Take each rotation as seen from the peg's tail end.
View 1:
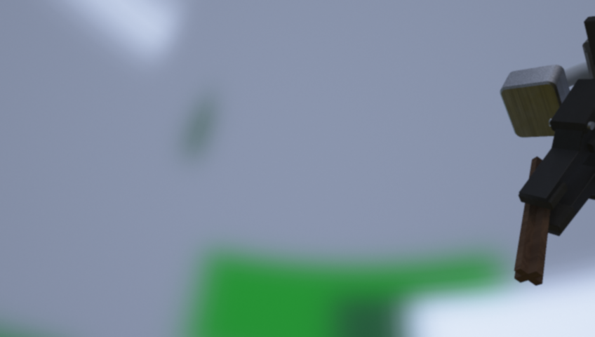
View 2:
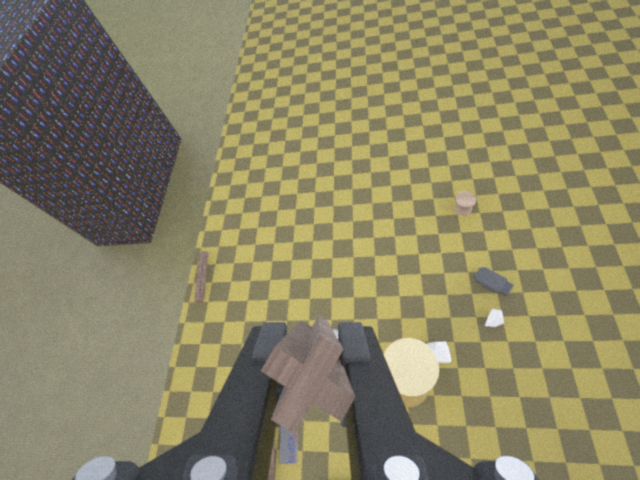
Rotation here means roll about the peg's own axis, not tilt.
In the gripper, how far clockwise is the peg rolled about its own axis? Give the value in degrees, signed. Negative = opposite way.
31

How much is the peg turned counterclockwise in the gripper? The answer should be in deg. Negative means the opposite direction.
-31
